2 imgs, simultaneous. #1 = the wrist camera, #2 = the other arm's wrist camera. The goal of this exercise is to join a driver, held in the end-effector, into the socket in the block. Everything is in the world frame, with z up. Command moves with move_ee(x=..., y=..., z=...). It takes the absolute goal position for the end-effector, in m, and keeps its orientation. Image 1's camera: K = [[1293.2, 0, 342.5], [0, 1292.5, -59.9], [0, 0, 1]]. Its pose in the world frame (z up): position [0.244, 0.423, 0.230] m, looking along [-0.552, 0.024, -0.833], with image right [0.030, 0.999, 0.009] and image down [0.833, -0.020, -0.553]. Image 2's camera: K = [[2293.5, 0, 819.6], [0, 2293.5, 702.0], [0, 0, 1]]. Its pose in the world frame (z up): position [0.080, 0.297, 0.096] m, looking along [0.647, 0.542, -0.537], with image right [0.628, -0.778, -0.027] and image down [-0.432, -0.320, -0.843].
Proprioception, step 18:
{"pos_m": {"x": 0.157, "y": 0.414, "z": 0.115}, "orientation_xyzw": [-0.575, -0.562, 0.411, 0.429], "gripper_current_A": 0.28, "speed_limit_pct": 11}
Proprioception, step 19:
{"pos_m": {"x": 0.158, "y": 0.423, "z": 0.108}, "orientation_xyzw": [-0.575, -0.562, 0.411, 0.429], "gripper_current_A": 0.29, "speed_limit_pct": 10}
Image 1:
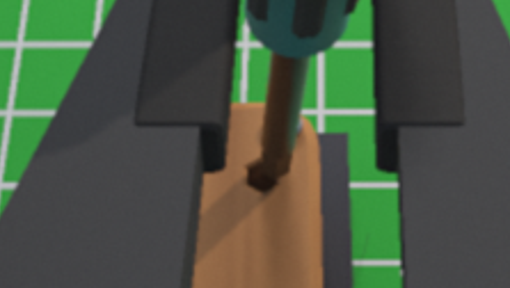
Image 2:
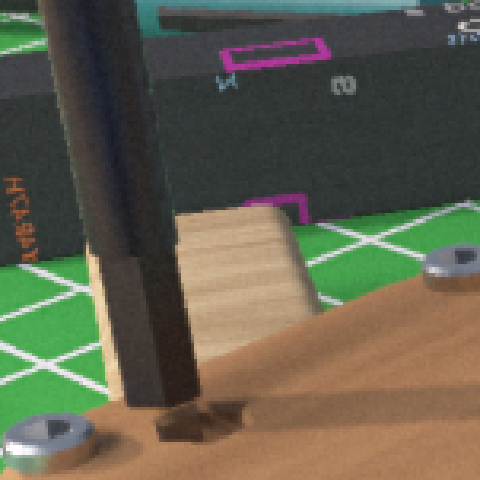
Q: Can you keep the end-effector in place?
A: move_ee(x=0.158, y=0.423, z=0.108)
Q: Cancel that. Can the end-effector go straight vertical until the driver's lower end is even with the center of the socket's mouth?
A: move_ee(x=0.158, y=0.423, z=0.106)
